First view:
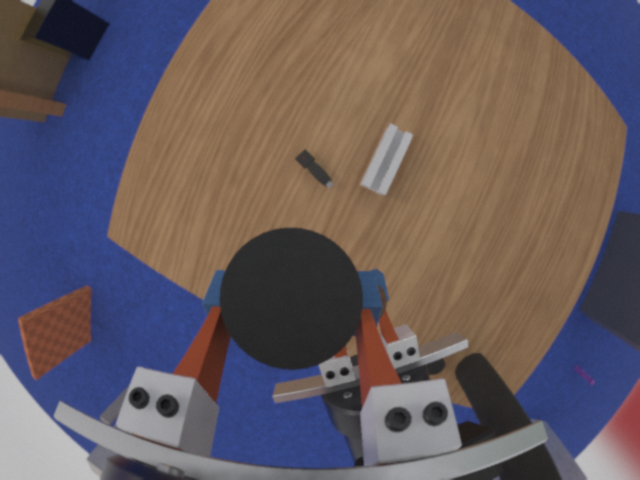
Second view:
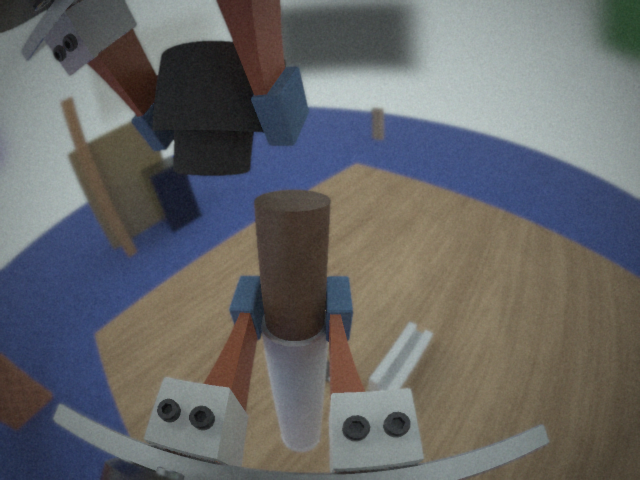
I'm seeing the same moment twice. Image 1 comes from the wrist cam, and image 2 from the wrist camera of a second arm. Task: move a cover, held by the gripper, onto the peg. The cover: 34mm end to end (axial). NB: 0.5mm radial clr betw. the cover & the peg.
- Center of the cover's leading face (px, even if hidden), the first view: [292, 293]
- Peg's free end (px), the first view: [363, 303]
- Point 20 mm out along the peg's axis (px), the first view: [373, 313]
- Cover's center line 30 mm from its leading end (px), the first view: [291, 299]
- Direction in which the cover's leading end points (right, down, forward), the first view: [-0.09, 0.13, 0.99]
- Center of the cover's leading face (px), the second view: [211, 169]
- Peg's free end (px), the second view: [292, 199]
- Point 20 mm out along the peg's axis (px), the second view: [292, 117]
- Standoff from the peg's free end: 5.8 mm
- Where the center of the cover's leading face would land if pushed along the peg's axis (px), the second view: [213, 188]
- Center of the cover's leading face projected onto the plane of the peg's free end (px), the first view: [294, 291]
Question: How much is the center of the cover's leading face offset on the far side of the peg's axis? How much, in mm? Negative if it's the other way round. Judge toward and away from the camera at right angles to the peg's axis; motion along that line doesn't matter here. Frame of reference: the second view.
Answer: 18.5
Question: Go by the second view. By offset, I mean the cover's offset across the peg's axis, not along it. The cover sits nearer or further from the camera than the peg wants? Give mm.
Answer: Further, 18.5 mm.
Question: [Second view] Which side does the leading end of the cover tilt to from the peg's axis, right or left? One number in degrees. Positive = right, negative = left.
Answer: -7
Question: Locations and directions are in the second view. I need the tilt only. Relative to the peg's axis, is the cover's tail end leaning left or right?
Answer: Right
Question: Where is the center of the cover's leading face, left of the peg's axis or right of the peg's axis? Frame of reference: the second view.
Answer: Left
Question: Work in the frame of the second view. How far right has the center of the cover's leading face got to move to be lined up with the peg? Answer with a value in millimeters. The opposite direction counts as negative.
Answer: 21.5
